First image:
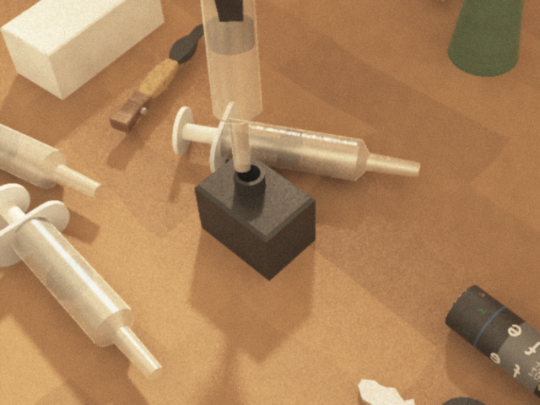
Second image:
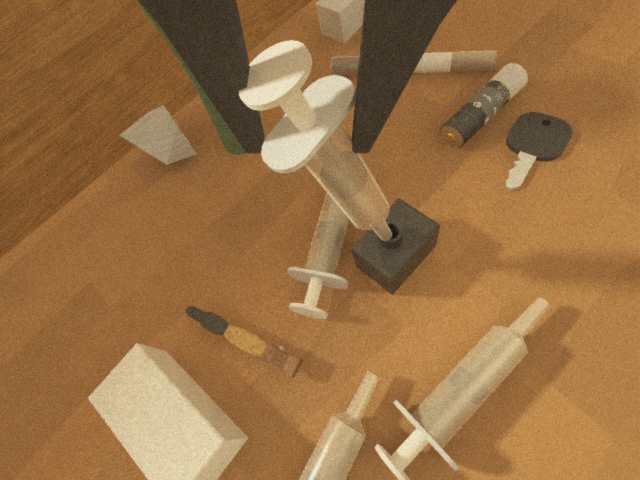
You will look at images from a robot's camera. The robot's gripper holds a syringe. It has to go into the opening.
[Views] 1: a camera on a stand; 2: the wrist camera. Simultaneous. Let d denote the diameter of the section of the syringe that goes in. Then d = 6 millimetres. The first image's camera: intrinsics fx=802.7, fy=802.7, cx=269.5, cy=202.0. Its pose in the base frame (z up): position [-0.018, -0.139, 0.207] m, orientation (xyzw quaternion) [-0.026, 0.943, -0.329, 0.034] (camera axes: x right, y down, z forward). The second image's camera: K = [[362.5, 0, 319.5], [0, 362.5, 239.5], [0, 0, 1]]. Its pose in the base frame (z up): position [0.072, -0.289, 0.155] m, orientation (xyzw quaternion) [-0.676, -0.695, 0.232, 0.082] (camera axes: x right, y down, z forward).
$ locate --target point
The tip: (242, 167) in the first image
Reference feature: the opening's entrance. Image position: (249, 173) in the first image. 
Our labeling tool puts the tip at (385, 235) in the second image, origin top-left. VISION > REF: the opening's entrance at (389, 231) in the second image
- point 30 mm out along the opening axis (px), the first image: (241, 99)
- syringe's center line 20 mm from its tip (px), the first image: (237, 109)
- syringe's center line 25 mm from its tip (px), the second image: (364, 204)
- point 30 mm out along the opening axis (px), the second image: (386, 188)
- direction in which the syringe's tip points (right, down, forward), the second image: [0.43, 0.39, 0.81]
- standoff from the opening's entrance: 0.7 mm
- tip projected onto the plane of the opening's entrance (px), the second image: (385, 235)
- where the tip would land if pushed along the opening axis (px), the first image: (242, 169)

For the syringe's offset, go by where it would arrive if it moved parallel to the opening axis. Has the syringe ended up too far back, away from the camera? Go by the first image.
Yes

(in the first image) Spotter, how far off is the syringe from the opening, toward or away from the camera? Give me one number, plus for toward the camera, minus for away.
-1.8 mm

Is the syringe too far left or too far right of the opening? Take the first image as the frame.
left

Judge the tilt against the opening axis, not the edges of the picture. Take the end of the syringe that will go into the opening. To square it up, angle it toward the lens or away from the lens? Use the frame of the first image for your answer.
Away from the lens

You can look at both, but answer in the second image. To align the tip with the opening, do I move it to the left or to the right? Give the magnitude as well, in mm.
1.6 mm right

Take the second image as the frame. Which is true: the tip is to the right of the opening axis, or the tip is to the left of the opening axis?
left

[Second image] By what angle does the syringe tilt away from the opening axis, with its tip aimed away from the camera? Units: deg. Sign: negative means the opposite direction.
1
